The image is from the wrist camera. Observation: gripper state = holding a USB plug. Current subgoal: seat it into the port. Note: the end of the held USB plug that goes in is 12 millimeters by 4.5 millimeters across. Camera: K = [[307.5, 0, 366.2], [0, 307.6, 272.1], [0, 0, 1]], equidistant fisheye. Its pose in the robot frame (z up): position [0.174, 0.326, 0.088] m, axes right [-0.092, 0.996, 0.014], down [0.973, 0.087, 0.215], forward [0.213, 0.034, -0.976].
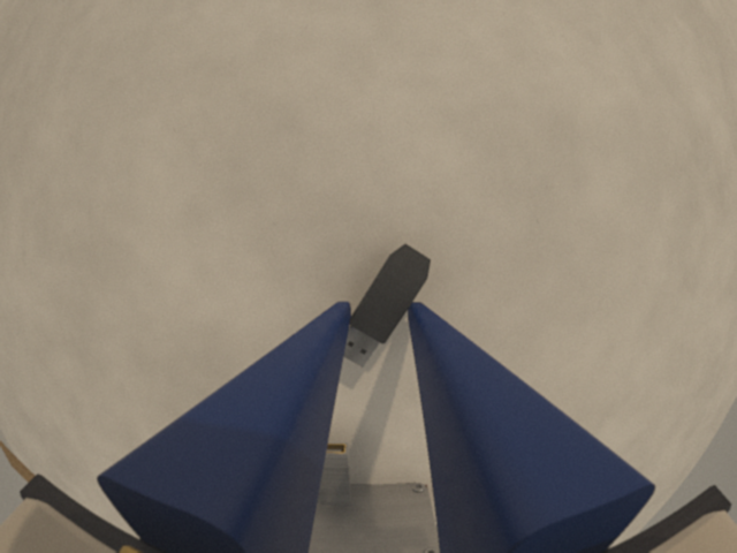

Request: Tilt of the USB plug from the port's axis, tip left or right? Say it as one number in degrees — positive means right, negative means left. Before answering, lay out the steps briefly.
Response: Tip at (349, 357)
30 mm back along its center line: (393, 289)
If it were straight, that would be at (347, 277)
The difference has a component of 46.9 px right
At about 2.93 px/mm, that's 46.9 / 2.93 = 16.0 mm
Its rear end leans asin(16.0 / 30) = 32° that way, so its tip points left
=> -32
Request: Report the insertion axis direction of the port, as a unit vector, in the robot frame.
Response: [1.00, 0.10, 0.00]
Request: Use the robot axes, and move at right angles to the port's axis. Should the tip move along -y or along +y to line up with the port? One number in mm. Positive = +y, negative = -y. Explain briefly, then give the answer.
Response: Move right ≈ -9.7 mm, along [-0.10, 0.99, -0.10]
Move farther from the camera ≈ -0.3 mm, along [0.01, -0.10, -1.00]
y: -9.7 × 0.99 + -0.3 × -0.1 = -9.6 mm
=> -9.6
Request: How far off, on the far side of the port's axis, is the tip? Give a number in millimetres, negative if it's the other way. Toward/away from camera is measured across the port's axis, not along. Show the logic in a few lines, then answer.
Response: Tip at (349, 357), port at (330, 448)
Gap along the axis ≈ 45.5 mm
Pushed straight in, it lands at (352, 446)
Its miss has a component of 0.4 px farther from the camera
Scale that way ≈ 1.55 px/mm
Offset = 0.4 / 1.55 = 0.3 mm
=> 0.3
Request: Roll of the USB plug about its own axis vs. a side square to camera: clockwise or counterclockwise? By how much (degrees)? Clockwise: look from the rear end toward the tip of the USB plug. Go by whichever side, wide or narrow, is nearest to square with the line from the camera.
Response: counterclockwise, 9°
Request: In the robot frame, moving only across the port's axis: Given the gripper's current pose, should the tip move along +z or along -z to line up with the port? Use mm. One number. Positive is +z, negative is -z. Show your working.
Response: Move right ≈ -9.7 mm, along [-0.10, 0.99, -0.10]
Move farther from the camera ≈ -0.3 mm, along [0.01, -0.10, -1.00]
z: -9.7 × -0.1 + -0.3 × -1.0 = 1.3 mm
=> 1.3
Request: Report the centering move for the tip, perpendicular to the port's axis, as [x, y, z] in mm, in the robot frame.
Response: [0.9, -9.6, 1.2]
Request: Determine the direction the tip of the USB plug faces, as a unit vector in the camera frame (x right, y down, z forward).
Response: [-0.53, 0.84, 0.10]
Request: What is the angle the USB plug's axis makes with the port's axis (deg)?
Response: 32°
